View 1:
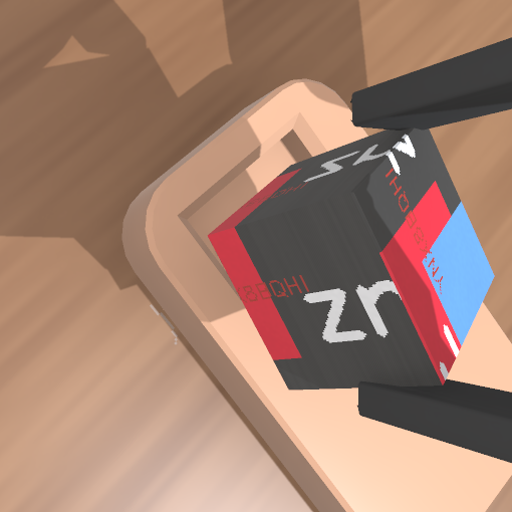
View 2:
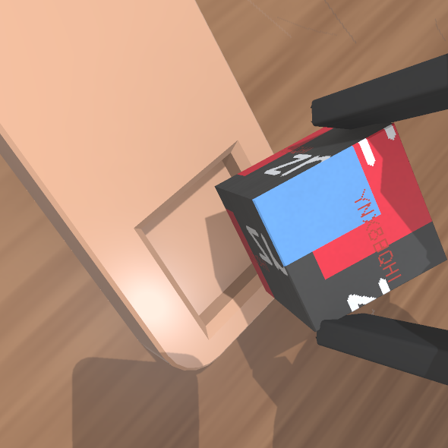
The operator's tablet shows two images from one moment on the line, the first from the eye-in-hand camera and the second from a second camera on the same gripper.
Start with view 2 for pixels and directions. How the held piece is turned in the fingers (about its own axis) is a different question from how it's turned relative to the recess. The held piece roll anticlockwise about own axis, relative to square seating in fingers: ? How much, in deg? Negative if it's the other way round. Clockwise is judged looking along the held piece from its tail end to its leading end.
28
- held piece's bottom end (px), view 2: (293, 210)
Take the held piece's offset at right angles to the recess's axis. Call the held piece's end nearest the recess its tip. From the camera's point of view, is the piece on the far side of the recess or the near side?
The far side
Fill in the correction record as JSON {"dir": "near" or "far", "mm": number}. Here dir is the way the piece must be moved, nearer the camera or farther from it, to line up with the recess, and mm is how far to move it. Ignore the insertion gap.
{"dir": "near", "mm": 9}
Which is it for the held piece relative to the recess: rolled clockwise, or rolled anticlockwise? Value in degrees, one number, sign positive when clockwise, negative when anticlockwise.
6
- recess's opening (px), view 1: (293, 233)
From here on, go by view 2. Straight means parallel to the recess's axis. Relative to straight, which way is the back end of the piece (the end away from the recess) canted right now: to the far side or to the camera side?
Camera side
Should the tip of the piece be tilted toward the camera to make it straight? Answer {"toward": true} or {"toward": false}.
{"toward": true}
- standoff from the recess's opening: 12 mm
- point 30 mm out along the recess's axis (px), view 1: (421, 206)
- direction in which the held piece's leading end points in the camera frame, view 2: [-0.11, -0.17, 0.98]
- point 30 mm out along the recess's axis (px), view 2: (328, 258)
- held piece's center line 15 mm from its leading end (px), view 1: (376, 251)
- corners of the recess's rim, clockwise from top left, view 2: (145, 229), (236, 151), (288, 248), (210, 328)
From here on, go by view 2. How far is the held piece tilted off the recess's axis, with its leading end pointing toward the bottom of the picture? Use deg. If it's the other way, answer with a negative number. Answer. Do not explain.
-8
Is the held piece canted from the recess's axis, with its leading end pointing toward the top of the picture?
yes
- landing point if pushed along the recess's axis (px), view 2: (257, 208)
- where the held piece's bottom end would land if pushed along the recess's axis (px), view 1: (250, 275)
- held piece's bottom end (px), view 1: (288, 270)
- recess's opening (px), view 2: (223, 240)
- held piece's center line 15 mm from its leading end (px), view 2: (329, 222)
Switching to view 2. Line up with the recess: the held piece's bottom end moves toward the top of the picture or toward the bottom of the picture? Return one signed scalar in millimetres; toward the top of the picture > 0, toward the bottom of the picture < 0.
-8
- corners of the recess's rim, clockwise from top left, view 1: (191, 217), (299, 125), (384, 247), (288, 347)
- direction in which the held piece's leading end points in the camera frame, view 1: [-0.62, 0.20, 0.76]
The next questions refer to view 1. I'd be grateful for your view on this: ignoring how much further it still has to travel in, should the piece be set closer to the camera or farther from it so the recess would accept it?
farther
